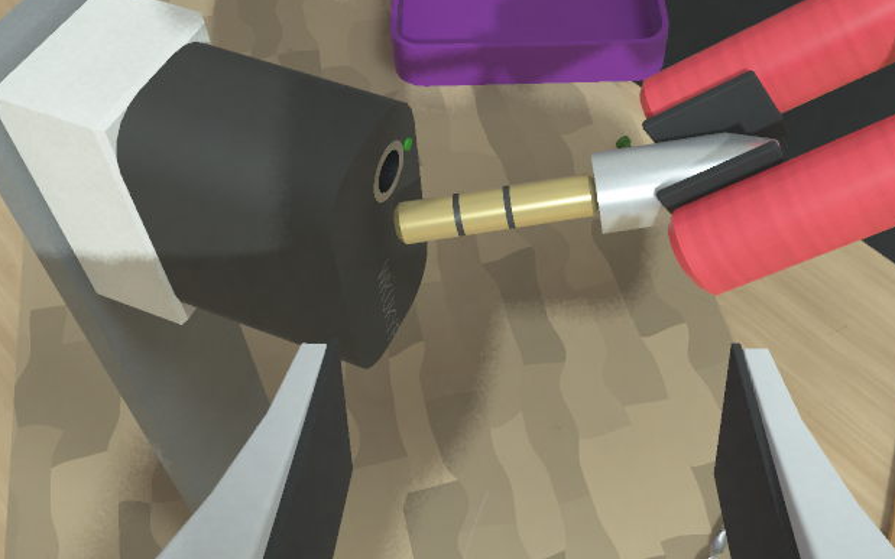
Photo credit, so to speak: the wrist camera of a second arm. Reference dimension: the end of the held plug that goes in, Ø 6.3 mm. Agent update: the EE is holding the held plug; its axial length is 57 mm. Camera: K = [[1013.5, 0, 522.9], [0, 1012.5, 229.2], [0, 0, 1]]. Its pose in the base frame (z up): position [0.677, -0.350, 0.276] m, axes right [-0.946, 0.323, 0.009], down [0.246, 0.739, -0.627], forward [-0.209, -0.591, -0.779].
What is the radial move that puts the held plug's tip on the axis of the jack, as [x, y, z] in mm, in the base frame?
[-3.8, -4.4, 4.2]
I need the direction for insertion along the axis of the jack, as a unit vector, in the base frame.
[0.76, -0.65, 0.00]
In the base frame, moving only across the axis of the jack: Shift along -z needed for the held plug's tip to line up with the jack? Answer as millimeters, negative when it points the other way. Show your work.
Move toward the bottom of the picture ≈ -7.1 mm, along [0.53, 0.61, -0.59]
Move to the far side ≈ 0.1 mm, along [-0.39, -0.45, -0.81]
z: -7.1 × -0.59 + 0.1 × -0.81 = 4.1 mm
Answer: -4.1
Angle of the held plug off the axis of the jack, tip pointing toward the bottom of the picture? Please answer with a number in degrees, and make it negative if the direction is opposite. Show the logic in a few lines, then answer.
Tip at [397, 224]
30 mm back along its center line: [596, 193]
If it were straight, that would be at [586, 286]
The difference has a component of 91.7 px toward the top of the picture
At about 6.89 px/mm, that's 91.7 / 6.89 = 13.3 mm
Its back end leans asin(13.3 / 30) = 26° that way, so its tip points toward the bottom of the picture
Answer: 26
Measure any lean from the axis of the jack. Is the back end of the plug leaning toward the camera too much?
No
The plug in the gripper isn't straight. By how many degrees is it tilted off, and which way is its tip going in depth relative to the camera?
9°, tip toward the camera
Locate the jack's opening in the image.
[388, 171]
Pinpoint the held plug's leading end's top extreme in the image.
[395, 209]
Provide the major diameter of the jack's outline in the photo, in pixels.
45 px
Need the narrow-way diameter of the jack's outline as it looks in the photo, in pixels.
17 px
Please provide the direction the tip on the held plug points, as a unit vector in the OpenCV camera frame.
[-0.99, 0.15, 0.07]
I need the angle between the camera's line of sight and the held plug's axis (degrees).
79°
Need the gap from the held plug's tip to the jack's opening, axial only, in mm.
3.9 mm
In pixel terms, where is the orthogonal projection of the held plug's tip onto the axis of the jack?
[412, 178]
